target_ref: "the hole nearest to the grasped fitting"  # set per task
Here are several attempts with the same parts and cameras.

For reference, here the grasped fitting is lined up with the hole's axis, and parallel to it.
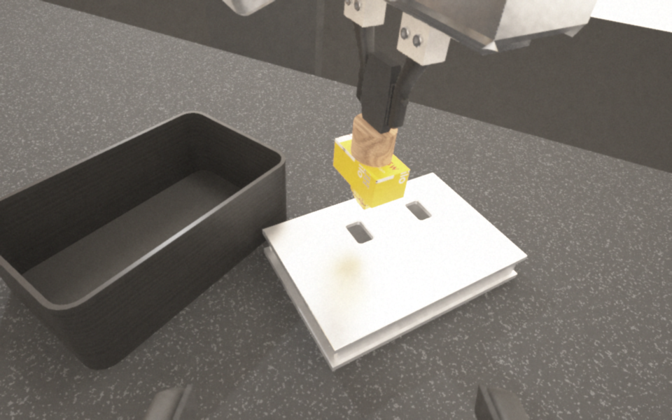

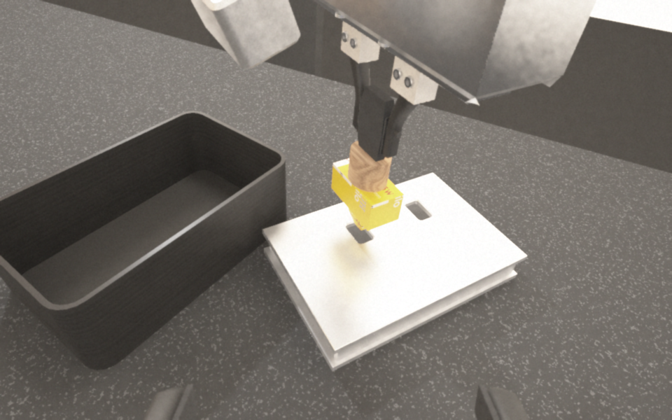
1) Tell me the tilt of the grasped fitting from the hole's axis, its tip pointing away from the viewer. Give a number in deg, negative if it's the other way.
0
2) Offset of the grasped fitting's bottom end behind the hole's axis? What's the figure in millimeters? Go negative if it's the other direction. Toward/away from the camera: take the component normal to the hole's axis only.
0
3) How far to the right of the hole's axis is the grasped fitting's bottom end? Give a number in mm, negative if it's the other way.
0
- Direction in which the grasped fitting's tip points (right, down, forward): [-0.06, 0.73, 0.68]

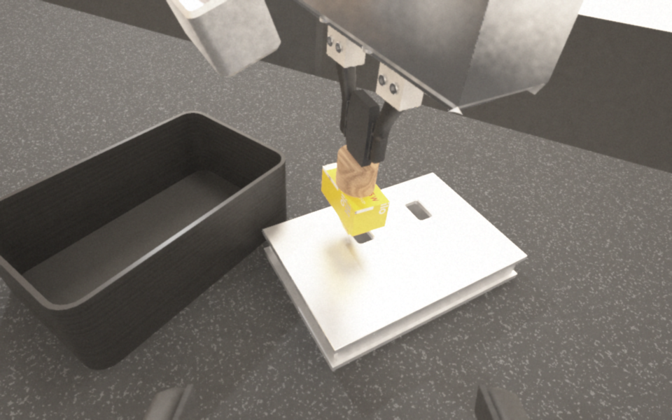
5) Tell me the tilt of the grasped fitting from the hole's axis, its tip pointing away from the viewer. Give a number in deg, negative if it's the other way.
0
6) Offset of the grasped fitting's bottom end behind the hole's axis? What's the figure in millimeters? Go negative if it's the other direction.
-5
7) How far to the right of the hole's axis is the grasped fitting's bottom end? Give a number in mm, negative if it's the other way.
-7
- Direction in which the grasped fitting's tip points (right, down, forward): [-0.07, 0.73, 0.68]

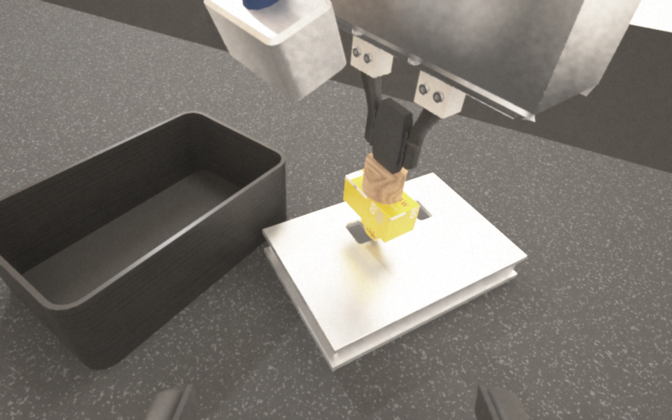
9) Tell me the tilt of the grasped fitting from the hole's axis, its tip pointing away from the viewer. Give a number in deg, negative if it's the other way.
0
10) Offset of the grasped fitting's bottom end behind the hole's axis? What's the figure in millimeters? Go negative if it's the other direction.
-4
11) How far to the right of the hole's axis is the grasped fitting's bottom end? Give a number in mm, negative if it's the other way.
9
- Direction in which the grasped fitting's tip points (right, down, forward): [-0.07, 0.73, 0.68]

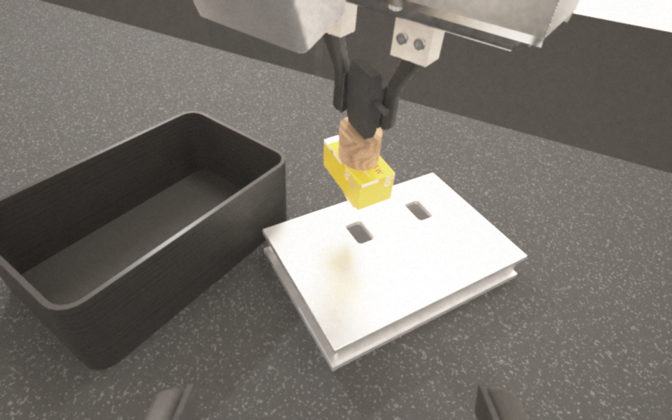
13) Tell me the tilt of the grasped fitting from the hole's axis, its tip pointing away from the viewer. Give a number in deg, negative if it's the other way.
5
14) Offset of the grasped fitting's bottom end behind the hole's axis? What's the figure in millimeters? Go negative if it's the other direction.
4
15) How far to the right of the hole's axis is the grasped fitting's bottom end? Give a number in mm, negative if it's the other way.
-6
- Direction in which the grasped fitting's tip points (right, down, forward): [-0.03, 0.68, 0.74]

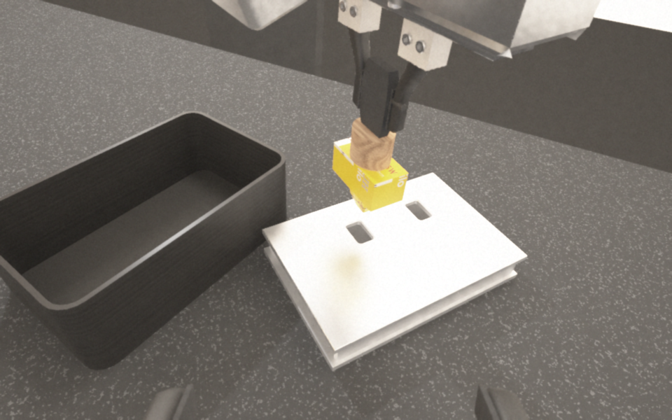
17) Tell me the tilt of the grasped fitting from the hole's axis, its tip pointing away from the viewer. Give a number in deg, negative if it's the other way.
0
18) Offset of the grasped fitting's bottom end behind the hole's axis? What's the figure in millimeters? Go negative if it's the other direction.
0
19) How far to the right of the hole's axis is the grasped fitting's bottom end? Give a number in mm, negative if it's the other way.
0
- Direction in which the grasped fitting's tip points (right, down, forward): [-0.06, 0.73, 0.68]

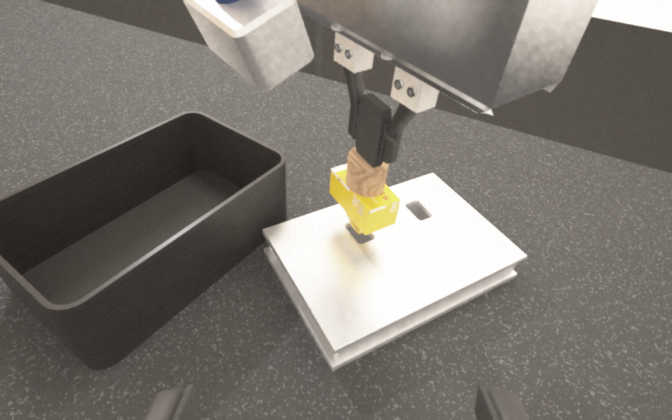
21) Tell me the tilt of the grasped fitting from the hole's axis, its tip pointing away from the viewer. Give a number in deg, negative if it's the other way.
0
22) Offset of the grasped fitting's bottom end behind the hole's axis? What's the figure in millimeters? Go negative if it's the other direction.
2
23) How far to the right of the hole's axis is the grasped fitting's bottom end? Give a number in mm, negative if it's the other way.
-1
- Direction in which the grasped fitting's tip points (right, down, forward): [-0.07, 0.73, 0.68]

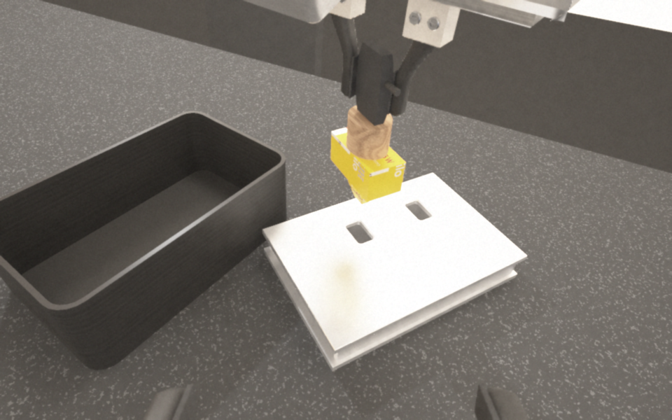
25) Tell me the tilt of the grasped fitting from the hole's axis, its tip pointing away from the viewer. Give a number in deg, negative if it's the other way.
1
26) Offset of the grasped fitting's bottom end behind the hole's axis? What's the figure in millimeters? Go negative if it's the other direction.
-1
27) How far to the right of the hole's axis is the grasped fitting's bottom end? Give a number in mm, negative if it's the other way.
-2
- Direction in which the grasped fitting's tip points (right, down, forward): [-0.03, 0.73, 0.68]
